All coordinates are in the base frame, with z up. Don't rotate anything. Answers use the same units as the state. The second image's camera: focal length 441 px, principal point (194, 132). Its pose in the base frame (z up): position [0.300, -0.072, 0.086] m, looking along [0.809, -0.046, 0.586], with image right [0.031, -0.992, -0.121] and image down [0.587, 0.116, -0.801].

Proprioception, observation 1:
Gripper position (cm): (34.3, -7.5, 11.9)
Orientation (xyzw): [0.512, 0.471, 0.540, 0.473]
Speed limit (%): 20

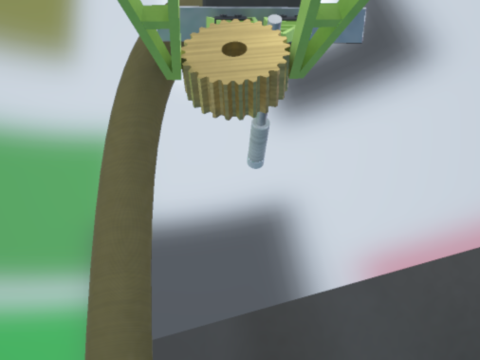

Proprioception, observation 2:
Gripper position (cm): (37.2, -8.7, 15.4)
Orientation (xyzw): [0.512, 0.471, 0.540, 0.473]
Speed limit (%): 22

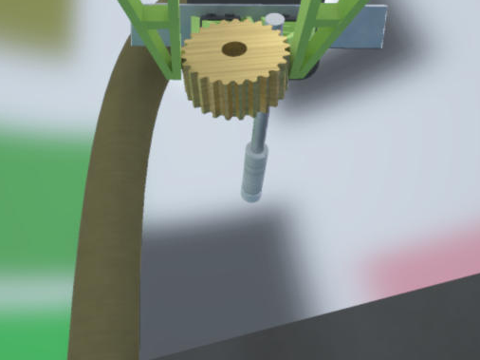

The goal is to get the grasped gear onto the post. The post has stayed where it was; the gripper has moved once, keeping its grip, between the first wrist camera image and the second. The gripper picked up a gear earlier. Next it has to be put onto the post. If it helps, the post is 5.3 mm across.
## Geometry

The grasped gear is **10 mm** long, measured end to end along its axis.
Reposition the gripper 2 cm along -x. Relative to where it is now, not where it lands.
(-2.0, 0.0, 0.0)

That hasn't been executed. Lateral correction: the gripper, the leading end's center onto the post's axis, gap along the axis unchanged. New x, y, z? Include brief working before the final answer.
Now at (37.2, -8.7, 15.4)
Move by (0.1, -1.6, 2.7)
x: 37.2 + 0.1 = 37.3
y: -8.7 - 1.6 = -10.3
z: 15.4 + 2.7 = 18.1
Final answer: (37.3, -10.3, 18.1)

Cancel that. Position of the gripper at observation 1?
(34.3, -7.5, 11.9)
